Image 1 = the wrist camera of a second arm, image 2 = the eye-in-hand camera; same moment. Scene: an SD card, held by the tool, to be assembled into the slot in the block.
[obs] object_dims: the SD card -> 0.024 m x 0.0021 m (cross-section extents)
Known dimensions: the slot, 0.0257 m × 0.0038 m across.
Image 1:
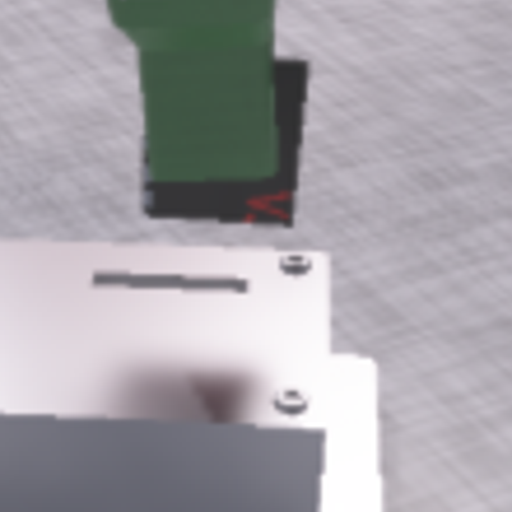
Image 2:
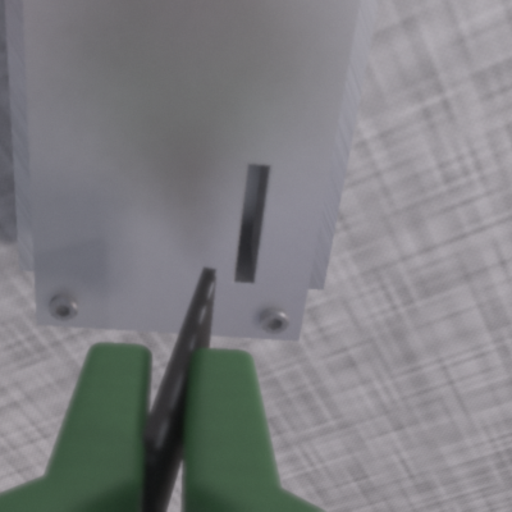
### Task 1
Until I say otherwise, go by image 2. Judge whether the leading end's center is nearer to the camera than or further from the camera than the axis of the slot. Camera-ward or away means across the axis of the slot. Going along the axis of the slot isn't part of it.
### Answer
Further

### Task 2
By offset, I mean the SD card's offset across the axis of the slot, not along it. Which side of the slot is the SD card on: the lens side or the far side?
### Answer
the far side

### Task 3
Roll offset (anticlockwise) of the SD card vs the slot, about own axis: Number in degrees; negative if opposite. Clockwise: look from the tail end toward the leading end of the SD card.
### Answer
0.3
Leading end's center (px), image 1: (217, 218)
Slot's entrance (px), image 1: (171, 282)
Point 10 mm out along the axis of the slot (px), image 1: (171, 230)
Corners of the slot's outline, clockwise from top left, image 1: (95, 273), (248, 279), (247, 291), (93, 284)
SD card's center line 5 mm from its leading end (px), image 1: (218, 195)
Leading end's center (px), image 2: (205, 324)
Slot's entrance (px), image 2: (251, 227)
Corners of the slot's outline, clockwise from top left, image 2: (248, 165), (270, 166), (254, 284), (234, 283)
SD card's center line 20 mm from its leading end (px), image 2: (172, 423)
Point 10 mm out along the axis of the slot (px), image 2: (254, 262)
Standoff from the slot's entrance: 16.9 mm
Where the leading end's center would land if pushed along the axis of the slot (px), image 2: (206, 259)
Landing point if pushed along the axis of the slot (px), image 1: (215, 308)

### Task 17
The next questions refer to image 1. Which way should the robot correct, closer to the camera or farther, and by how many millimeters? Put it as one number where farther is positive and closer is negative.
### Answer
+8.0 mm

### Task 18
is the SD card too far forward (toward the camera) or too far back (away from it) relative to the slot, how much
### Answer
too far forward, 8.0 mm

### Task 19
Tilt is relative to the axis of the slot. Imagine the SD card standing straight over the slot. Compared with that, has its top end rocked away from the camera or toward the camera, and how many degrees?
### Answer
Toward the camera, 12.9 degrees.
